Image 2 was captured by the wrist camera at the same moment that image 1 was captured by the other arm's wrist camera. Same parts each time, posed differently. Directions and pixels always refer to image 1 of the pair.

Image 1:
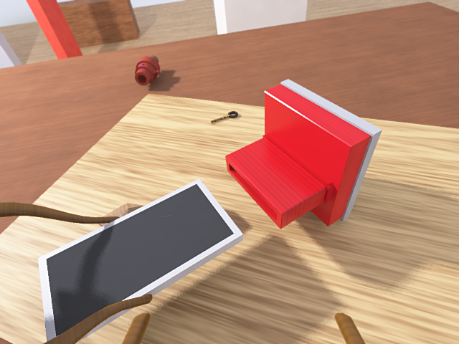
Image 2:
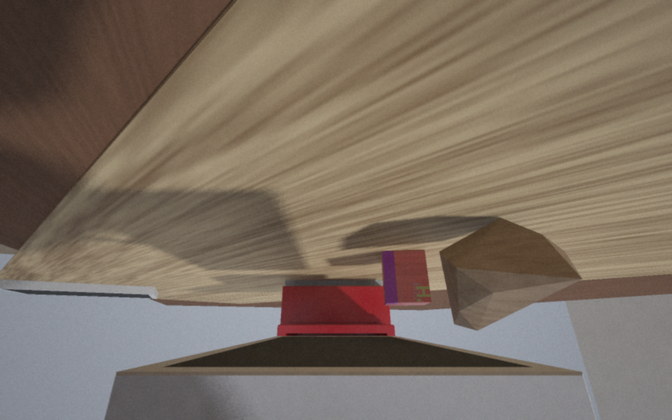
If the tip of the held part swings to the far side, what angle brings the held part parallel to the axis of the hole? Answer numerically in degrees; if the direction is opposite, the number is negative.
0
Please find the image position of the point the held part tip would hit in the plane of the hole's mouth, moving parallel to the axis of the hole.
[250, 189]
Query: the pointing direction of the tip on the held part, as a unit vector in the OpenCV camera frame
[0.84, -0.43, 0.33]

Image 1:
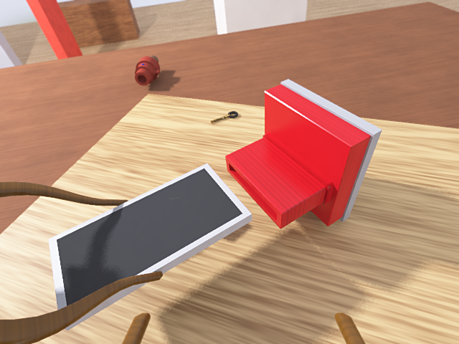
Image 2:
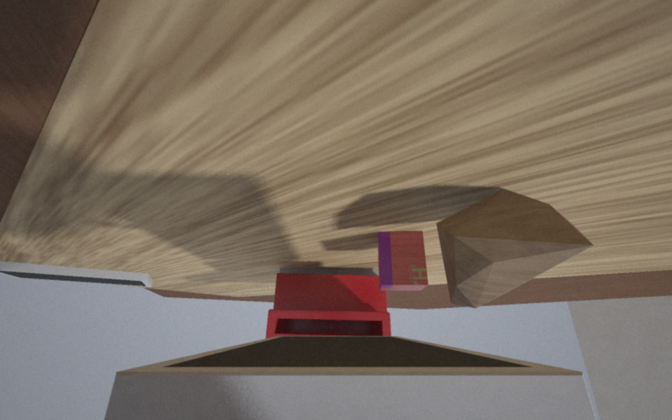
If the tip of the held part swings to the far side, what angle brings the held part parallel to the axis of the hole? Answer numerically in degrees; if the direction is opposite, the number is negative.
0
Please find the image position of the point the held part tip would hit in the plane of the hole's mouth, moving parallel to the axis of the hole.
[246, 179]
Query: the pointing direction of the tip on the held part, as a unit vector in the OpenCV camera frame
[0.84, -0.43, 0.33]

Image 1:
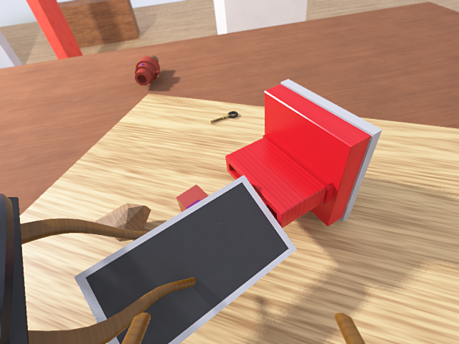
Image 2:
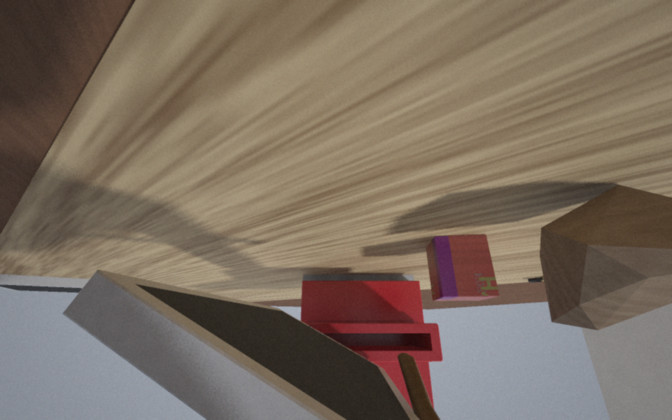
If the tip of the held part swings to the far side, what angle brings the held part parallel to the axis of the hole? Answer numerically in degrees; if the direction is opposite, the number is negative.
-2
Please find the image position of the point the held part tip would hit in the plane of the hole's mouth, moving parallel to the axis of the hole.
[270, 210]
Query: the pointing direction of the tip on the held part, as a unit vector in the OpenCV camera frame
[0.80, -0.47, 0.37]

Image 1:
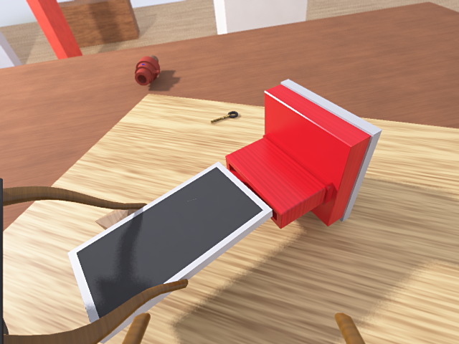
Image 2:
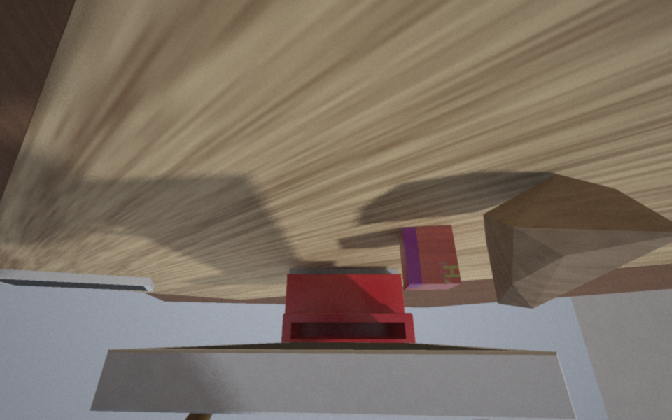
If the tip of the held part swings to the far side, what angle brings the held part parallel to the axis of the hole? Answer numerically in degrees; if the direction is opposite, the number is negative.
-1
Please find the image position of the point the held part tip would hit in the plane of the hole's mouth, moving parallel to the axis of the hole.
[251, 182]
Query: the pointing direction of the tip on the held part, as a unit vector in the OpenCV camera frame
[0.79, -0.51, 0.34]
